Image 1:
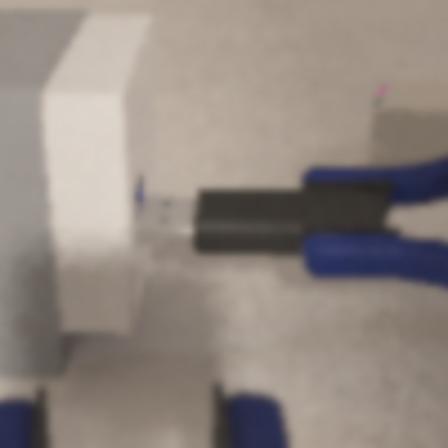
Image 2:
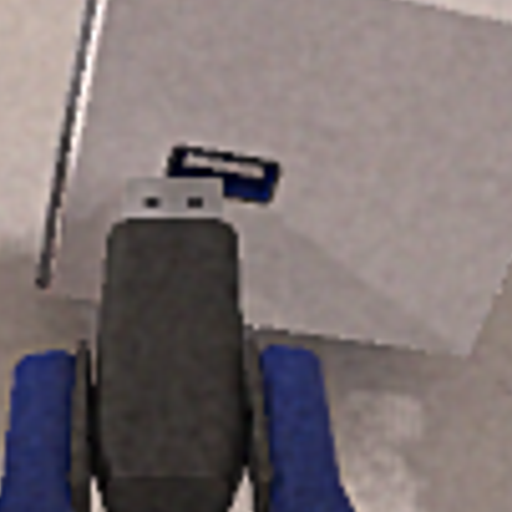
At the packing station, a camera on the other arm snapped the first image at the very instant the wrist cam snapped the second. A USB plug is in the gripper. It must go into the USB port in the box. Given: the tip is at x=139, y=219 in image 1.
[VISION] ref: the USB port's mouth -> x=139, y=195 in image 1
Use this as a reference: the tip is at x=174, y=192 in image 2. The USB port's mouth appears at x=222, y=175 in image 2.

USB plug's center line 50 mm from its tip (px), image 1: x=378, y=224
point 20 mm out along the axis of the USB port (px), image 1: x=232, y=196
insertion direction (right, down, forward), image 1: [-1.00, -0.02, 0.07]
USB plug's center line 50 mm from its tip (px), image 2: x=166, y=490
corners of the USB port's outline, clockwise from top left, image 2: x=176, y=149, x=277, y=166, x=266, y=200, x=168, y=184
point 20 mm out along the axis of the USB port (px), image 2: x=230, y=273
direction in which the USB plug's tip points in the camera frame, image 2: [-0.02, -0.59, 0.80]
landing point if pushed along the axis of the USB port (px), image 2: x=174, y=190
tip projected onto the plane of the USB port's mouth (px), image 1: x=137, y=219

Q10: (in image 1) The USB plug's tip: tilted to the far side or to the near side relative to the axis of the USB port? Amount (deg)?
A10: far side, 2°

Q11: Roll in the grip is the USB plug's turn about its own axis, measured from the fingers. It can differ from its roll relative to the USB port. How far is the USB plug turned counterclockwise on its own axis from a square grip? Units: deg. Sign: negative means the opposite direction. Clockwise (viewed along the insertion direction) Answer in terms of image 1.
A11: 0

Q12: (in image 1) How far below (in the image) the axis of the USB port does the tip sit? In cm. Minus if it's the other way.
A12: +0.52

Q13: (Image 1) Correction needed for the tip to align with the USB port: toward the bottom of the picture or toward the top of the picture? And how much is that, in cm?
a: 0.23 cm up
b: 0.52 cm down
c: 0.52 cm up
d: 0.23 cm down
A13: c

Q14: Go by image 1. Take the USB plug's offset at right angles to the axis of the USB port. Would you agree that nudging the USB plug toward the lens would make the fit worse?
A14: Yes

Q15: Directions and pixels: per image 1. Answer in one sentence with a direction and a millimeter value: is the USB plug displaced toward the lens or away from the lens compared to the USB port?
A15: It is displaced 3.6 mm toward the lens.

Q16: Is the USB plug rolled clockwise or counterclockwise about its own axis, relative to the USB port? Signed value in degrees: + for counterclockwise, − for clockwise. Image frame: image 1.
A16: +12
